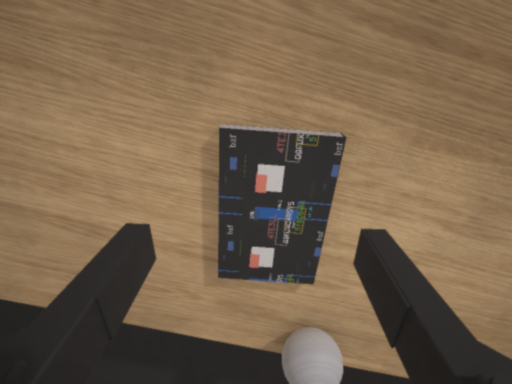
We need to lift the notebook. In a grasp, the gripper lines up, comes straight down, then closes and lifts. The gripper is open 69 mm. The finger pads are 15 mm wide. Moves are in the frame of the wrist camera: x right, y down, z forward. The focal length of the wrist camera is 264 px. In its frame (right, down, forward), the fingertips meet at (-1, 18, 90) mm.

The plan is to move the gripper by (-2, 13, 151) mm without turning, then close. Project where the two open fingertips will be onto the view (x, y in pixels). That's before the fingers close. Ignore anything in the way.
(215, 224) and (291, 226)

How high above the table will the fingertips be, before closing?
7 mm

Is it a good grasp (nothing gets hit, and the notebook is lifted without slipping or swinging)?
No.

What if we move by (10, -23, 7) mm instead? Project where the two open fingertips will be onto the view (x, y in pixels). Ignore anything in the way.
(188, 175) and (376, 179)

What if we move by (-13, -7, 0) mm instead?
(115, 221) and (318, 226)
